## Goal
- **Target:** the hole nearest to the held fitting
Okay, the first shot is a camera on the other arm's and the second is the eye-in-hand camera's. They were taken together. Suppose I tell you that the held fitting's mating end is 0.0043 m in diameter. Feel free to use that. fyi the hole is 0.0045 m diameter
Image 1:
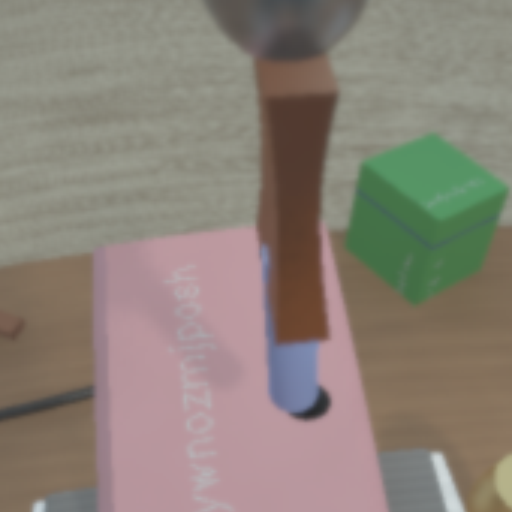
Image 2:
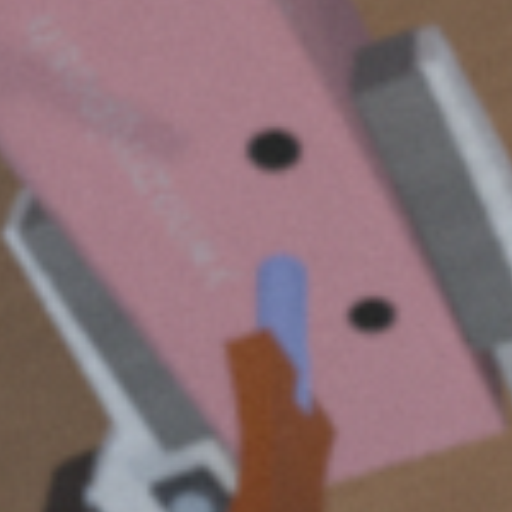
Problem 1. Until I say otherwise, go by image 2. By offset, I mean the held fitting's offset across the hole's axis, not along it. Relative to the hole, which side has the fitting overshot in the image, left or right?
Right
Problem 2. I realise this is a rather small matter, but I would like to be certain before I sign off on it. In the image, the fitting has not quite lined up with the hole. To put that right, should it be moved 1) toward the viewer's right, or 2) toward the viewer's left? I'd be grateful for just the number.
2
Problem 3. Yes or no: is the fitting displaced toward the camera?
No
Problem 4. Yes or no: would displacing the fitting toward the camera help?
Yes
